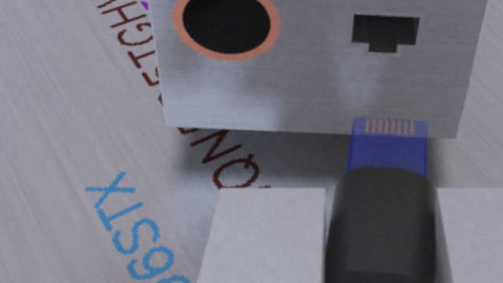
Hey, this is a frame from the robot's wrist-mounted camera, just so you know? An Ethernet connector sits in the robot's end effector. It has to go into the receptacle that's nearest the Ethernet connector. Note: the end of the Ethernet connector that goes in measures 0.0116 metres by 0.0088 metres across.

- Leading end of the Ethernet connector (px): (389, 134)
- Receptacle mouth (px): (385, 29)
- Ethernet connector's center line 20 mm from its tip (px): (383, 223)
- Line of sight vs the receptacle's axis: 42°
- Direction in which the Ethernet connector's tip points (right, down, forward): [0.09, -0.54, 0.84]
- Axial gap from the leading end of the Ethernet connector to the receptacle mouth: 24.1 mm
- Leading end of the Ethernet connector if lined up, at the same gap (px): (390, 130)
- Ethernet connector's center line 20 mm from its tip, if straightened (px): (394, 241)
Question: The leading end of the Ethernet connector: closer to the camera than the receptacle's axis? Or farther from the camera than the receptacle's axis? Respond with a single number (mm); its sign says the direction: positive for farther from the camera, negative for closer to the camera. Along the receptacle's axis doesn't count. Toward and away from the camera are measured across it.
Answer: 1.1
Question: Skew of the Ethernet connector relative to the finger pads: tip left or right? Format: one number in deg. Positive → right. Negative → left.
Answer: 5
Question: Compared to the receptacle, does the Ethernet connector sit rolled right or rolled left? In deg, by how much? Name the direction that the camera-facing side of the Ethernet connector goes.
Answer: 4° left
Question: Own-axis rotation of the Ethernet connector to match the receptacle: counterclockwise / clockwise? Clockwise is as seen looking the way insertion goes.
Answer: Clockwise
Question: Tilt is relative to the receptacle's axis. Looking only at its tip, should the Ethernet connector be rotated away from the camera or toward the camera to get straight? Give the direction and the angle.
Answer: Toward the camera, 11°
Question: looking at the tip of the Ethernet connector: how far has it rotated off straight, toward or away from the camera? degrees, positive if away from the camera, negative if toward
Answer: +11°
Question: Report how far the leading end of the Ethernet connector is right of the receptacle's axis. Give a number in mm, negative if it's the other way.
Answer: -0.2
